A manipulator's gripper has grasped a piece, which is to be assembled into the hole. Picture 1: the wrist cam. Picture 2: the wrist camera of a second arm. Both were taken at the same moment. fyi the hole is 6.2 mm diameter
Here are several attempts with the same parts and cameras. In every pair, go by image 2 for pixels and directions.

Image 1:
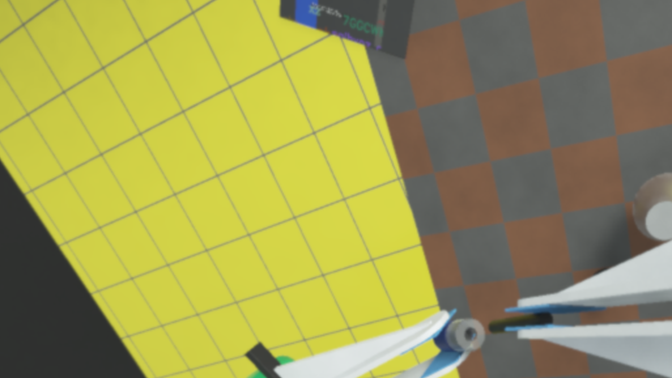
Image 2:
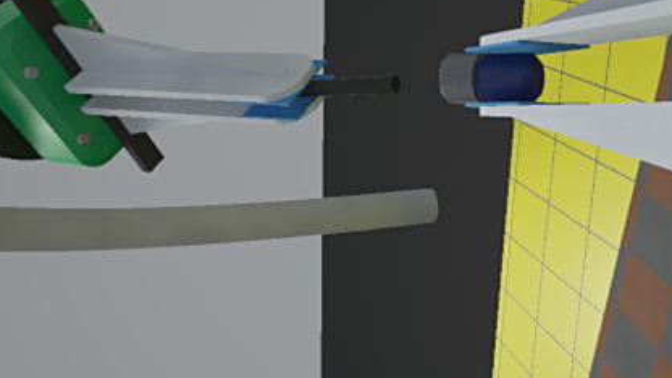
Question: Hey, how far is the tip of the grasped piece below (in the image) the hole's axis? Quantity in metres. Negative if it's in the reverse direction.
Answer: 0.0017
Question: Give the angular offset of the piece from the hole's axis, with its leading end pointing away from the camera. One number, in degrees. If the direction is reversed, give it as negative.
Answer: 1
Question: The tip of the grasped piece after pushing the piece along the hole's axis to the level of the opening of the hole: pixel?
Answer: [453, 84]
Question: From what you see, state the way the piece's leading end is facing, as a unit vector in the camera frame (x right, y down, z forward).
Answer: [0.89, -0.02, -0.46]

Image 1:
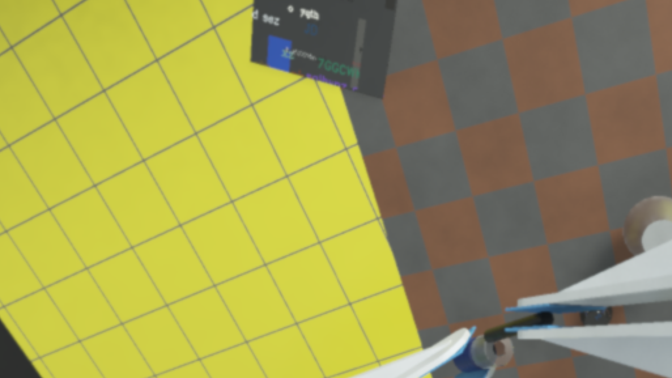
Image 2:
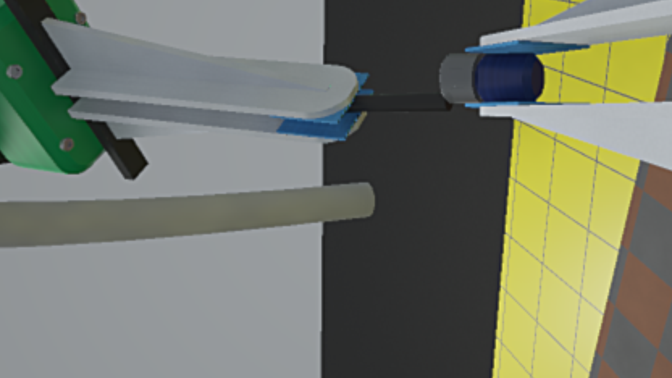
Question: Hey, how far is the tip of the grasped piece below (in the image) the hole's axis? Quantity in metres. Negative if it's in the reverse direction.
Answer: 0.0067
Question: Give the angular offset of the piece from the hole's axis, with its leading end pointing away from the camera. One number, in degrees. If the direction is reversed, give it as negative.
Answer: 3
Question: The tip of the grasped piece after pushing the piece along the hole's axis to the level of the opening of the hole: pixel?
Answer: [449, 101]
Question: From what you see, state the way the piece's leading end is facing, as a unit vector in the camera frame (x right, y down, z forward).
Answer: [0.90, -0.01, -0.43]

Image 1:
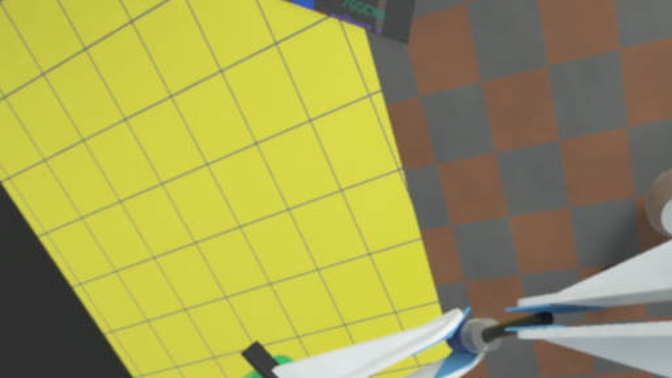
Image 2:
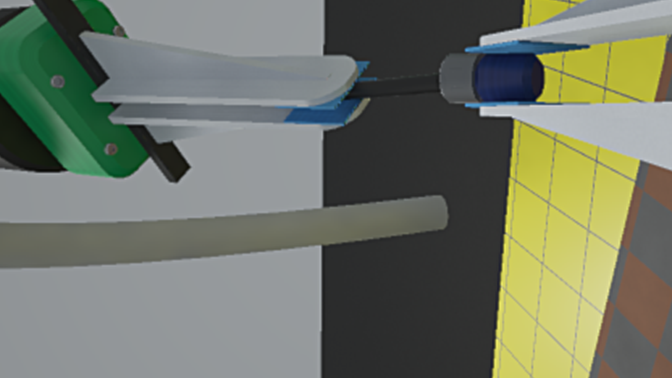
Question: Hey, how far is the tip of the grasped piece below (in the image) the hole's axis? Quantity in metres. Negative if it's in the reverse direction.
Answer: 0.0012
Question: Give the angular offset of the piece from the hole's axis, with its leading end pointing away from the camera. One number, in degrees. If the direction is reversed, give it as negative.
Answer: -4
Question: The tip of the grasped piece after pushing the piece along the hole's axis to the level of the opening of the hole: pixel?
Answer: [450, 82]
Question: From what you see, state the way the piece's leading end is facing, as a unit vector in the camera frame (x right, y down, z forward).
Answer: [0.85, -0.05, -0.53]

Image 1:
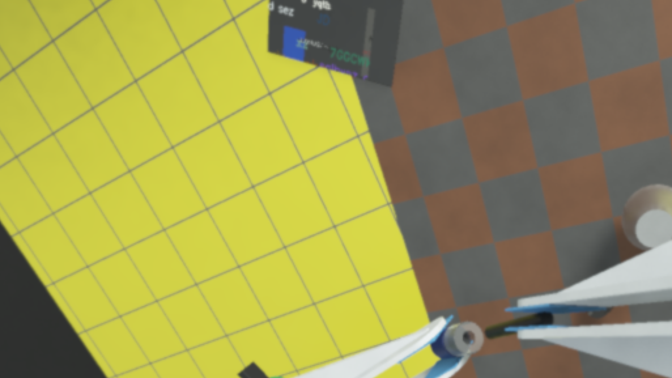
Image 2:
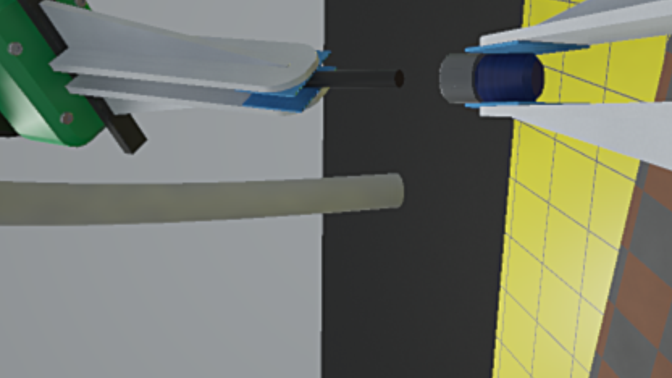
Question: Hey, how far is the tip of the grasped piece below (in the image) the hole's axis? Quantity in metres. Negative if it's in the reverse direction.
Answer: 0.0000
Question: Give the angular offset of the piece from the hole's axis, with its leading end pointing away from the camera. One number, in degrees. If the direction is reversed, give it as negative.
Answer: 0
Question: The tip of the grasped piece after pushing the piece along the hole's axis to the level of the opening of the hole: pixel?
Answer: [451, 78]
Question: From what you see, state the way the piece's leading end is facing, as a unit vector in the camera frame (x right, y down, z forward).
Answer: [0.88, 0.02, -0.47]

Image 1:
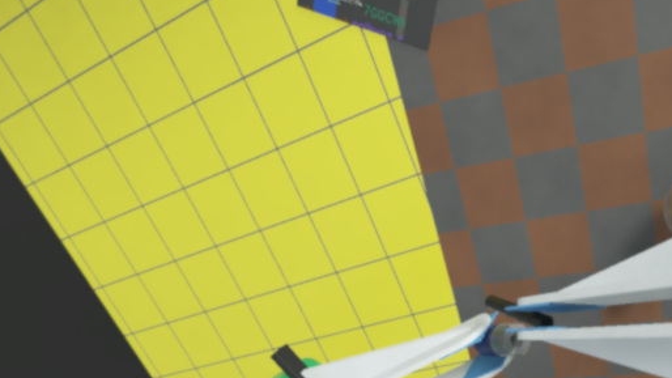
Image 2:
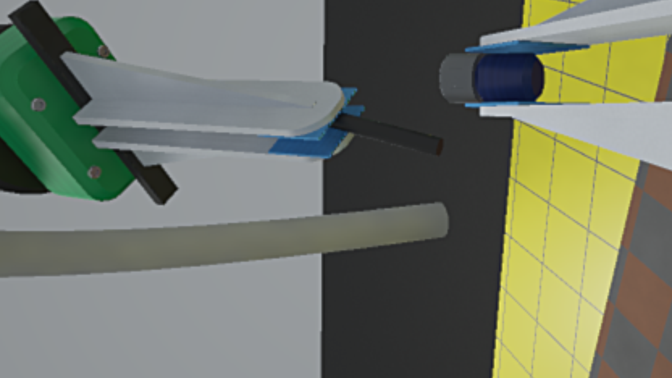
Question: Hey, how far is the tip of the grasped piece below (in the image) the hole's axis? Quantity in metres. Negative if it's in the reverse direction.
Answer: 0.0203
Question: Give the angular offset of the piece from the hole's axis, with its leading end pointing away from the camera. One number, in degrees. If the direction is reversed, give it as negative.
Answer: 9
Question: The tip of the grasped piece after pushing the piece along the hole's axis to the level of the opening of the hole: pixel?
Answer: [447, 147]
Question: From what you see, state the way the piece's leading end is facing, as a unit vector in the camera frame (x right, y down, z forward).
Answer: [0.92, 0.23, -0.31]
